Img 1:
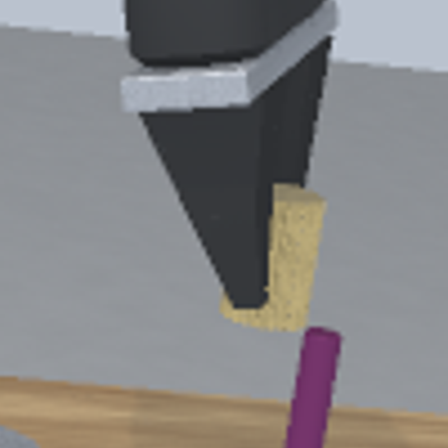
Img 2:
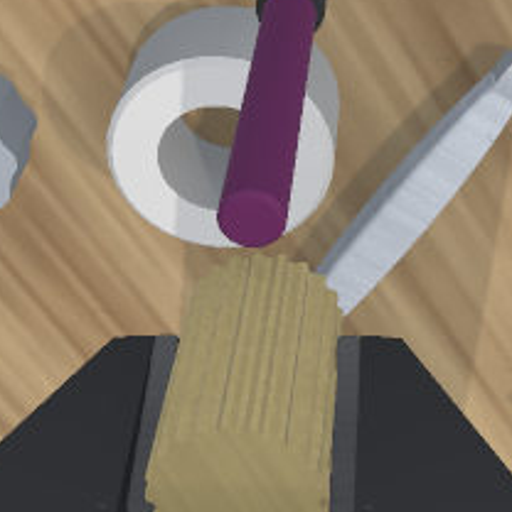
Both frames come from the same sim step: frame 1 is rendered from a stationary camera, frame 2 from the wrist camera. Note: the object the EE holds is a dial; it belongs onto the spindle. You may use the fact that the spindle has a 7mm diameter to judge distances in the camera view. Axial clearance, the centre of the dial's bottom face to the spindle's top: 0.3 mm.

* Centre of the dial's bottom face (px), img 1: (262, 317)
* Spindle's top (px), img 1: (323, 332)
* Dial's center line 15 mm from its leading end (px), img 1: (275, 239)
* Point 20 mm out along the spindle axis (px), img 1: (342, 227)
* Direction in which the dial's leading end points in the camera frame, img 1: [-0.13, 0.98, 0.15]
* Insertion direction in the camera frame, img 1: [-0.14, 0.98, 0.17]
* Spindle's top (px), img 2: (251, 222)
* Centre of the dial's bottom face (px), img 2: (266, 314)
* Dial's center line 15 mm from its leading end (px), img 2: (248, 420)
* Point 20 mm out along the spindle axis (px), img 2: (226, 359)
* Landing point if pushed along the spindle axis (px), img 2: (266, 312)
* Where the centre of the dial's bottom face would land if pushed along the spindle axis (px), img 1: (262, 319)
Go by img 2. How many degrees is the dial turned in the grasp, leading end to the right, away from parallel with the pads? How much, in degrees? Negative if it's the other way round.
1
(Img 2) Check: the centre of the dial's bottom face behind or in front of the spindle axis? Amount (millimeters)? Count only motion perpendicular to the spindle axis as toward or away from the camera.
11.0 mm behind
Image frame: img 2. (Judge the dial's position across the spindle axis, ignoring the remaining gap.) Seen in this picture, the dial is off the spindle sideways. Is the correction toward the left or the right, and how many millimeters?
Toward the left, 3.0 mm
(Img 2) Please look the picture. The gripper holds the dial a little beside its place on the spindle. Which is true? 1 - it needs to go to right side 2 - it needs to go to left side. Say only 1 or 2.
2
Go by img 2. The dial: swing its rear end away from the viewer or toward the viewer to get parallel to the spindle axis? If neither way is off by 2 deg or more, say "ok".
ok
